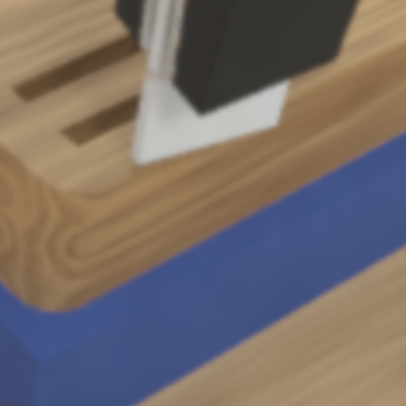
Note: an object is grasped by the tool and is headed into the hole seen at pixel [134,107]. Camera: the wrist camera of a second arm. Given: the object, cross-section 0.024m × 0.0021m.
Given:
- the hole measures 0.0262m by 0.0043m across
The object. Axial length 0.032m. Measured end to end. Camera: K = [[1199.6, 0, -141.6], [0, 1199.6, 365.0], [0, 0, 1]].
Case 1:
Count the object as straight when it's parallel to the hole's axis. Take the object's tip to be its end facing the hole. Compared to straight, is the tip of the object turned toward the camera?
Yes
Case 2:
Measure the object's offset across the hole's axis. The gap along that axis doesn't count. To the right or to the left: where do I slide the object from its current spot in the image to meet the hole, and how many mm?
To the left, 11 mm
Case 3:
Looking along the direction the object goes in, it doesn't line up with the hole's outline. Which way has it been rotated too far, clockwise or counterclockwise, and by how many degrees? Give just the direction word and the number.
clockwise 10
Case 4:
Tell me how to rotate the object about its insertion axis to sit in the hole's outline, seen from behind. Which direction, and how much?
Counterclockwise, 10 degrees
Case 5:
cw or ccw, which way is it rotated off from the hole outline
cw
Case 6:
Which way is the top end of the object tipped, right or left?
It's tipped left.
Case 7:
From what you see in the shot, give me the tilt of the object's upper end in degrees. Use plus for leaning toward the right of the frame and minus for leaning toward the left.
-3°
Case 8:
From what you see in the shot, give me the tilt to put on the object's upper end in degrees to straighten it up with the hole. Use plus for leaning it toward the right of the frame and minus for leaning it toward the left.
3°
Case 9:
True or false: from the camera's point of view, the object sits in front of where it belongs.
True
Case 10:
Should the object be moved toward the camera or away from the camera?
away from the camera
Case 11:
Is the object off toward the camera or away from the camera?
toward the camera
